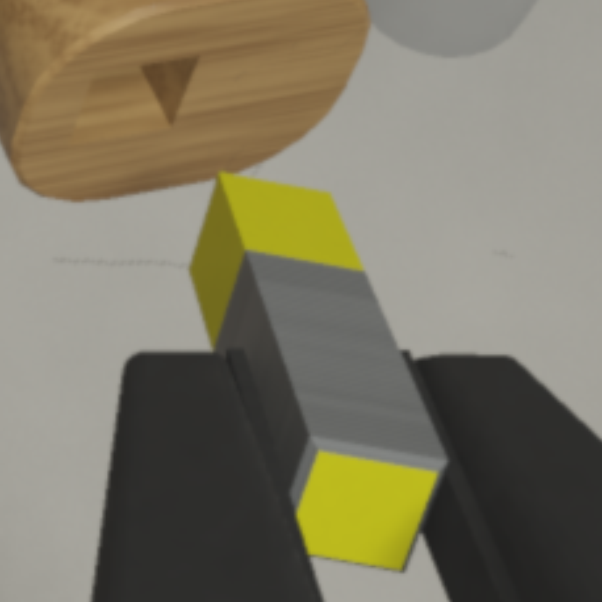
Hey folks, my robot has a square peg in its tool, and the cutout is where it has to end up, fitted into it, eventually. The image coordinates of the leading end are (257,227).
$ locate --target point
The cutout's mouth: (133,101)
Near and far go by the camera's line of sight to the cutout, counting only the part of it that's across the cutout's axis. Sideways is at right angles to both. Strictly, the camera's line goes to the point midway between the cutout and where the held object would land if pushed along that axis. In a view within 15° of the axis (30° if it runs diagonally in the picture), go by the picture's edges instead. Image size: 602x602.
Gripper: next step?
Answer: Swing the square peg's rear end 4° right and 32° away from the camera, pivoting on its leading end. Twist it 8° counterclockwise, as seen from its rear end. Shift the square peg 3.3 mm left and 2.1 mm towards the camera. Then slide it straight in.

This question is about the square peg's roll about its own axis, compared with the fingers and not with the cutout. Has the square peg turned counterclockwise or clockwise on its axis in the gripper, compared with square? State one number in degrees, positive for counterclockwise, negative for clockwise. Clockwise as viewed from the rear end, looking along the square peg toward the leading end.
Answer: -11

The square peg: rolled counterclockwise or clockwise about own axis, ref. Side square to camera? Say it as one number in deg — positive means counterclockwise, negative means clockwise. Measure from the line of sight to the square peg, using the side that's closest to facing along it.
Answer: -33
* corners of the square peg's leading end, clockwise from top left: (222,176), (318,193), (291,277), (196,260)
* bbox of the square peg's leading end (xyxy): [196, 176, 318, 277]
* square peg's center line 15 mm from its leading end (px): (304,356)
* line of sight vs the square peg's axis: 31°
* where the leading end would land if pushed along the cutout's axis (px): (186,93)
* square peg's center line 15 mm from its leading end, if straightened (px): (364,430)
